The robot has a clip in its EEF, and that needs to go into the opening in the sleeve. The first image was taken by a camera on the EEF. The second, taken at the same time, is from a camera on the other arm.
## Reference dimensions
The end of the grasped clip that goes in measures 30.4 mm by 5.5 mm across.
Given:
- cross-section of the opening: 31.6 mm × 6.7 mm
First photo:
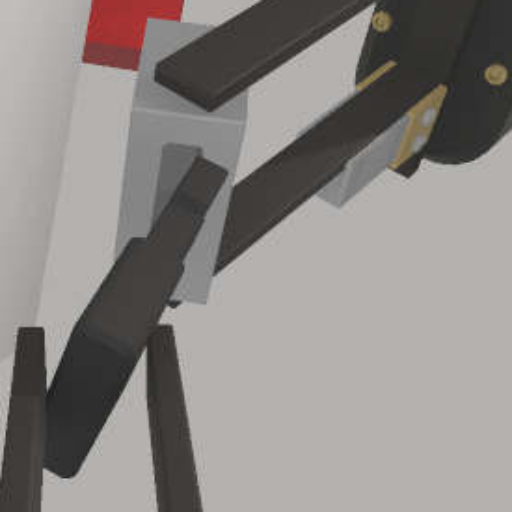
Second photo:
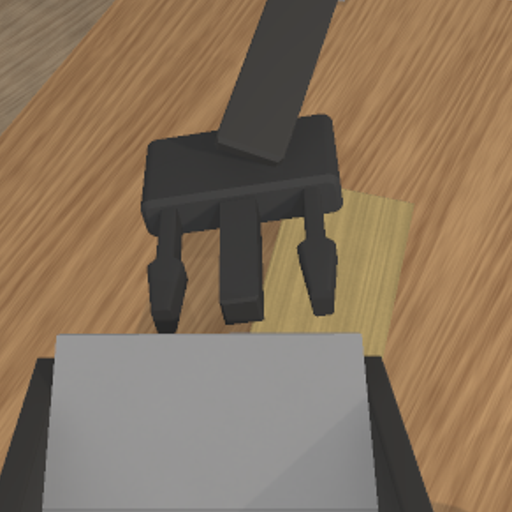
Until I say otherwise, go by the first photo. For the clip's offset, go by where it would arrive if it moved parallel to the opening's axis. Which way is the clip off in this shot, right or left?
It's off to the right.

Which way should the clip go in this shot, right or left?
It should go left.

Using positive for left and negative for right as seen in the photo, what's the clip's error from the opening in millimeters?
-2.4 mm

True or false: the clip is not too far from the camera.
True

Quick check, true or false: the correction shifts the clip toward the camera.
False

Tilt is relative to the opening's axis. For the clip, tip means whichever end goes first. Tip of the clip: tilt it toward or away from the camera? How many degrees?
Toward, 2.2°

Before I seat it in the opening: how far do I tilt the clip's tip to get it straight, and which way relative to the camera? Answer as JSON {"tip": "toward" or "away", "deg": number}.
{"tip": "toward", "deg": 2.2}

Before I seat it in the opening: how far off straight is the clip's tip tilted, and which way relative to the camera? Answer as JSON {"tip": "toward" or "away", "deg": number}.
{"tip": "away", "deg": 2.2}

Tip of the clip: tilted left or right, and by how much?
Right by 16.8°

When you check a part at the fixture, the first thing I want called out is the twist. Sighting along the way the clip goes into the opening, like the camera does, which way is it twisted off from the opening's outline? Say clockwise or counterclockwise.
clockwise

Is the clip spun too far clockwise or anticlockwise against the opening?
clockwise

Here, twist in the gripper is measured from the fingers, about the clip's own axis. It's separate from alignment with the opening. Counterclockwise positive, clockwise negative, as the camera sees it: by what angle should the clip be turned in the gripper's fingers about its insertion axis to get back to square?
16.9°

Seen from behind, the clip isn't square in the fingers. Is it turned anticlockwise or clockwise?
clockwise

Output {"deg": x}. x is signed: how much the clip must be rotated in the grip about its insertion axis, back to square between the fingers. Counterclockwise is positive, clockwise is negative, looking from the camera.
{"deg": 16.9}
